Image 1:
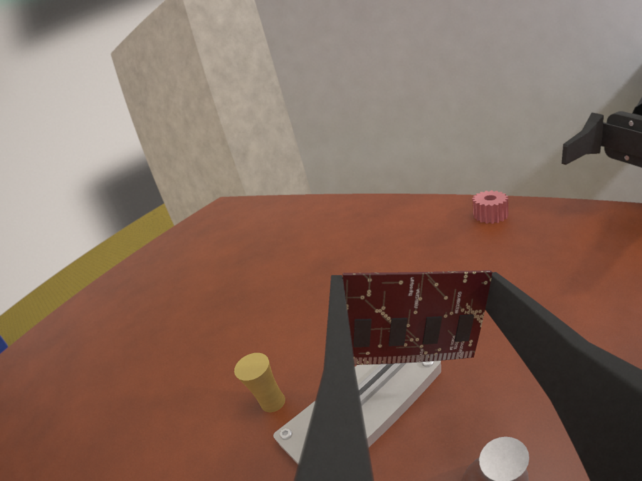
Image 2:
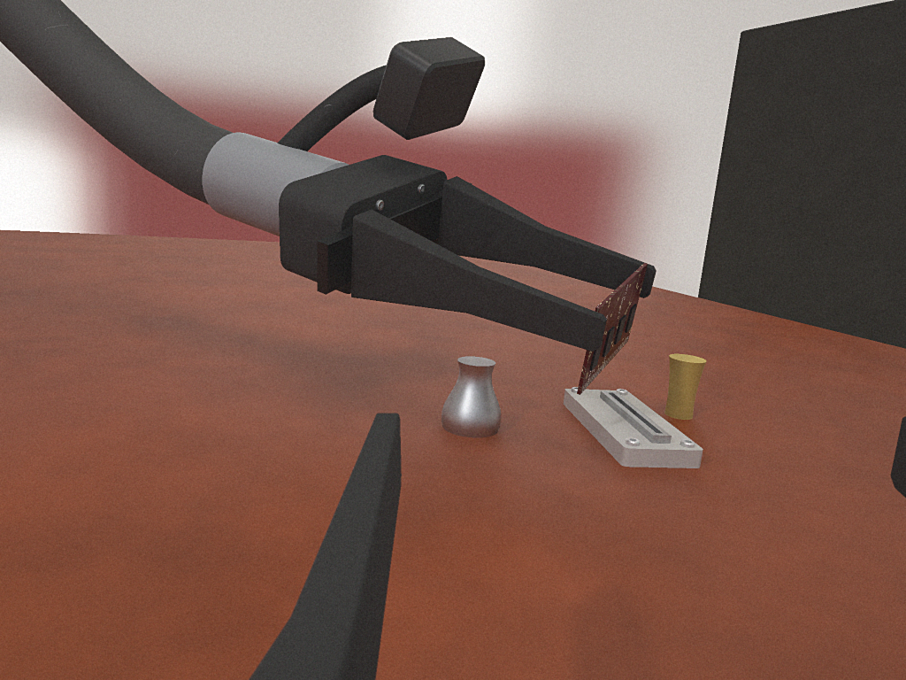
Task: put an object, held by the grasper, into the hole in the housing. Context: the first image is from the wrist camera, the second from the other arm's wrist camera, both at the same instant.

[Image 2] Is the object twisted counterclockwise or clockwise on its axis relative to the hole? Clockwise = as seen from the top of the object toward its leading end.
Clockwise
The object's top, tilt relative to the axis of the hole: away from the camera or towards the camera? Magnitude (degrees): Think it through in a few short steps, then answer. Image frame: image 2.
If it were straight, the object would be seen about 77° from end-on
It's seen about 60° from end-on
Its top leans 77 - 60 = 17° towards the camera, so its leading end points away from the camera
Answer: Towards, 17°
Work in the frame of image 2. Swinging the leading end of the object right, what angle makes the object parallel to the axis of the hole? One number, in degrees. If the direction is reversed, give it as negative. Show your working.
Leading end at (604, 366)
30 mm back along its center line: (618, 306)
If it were straight, that would be at (613, 299)
The difference has a component of 6.5 px right
At about 2.37 px/mm, that's 6.5 / 2.37 = 2.7 mm
Its top leans asin(2.7 / 30) = 5° that way, so its leading end points left
Answer: 5
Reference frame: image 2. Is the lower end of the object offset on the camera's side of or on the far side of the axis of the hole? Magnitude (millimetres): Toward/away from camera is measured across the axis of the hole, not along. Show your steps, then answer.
Image 2: leading end at (604, 366), hole at (632, 411)
Image 1: leading end at (409, 362), hole at (362, 390)
Let g be the gap along the axis, d the offset away from image 2's camera, and s the offset to the right in image 2
s ≈ -15.7 mm
In image 2 it looks 17.8 mm out along the axis: 0.96 g + 0.28 d + 0.01 s = 17.8
In image 1 it looks 22.4 mm across the axis (right is positive): -0.99 d - 0.14 s = 22.4
Solving: g = 24.7 mm, d = -20.4 mm
Answer: Camera's side, 20.4 mm
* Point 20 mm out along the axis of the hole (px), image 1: (354, 364)
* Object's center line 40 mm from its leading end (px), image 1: (421, 274)
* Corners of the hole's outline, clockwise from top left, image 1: (314, 428), (399, 352), (403, 354), (318, 431)
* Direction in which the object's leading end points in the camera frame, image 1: [0.00, 0.95, 0.30]
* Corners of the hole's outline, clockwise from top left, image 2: (607, 392), (613, 392), (662, 433), (656, 433)
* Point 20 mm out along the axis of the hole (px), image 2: (638, 370)
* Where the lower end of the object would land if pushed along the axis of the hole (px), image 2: (596, 418)
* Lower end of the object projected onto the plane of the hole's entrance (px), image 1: (414, 394)
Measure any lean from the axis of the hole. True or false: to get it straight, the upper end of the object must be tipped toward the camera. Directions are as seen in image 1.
True
